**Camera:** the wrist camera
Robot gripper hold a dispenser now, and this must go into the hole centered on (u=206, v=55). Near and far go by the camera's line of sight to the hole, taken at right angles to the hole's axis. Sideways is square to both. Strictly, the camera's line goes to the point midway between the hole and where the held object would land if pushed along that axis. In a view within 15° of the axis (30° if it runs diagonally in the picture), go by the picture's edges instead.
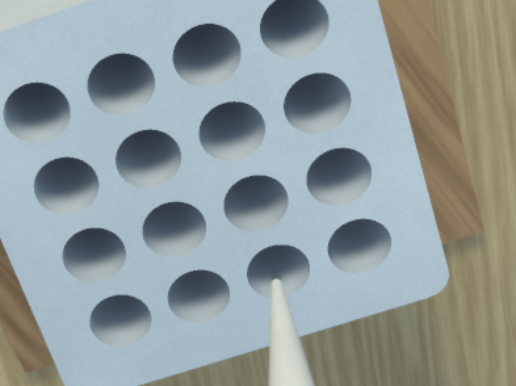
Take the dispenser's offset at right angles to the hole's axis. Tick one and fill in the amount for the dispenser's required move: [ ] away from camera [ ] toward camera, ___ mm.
Toward camera, 10.9 mm

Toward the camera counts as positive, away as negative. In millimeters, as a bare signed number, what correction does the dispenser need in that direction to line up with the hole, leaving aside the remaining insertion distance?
10.9

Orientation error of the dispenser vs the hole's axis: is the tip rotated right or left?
right
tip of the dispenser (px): (276, 283)
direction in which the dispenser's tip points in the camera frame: [0.10, -0.44, 0.89]
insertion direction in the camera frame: [-0.01, -0.44, 0.90]
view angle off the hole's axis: 24 deg
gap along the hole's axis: 60.1 mm
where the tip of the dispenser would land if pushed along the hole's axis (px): (216, 108)
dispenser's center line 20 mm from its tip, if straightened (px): (305, 366)
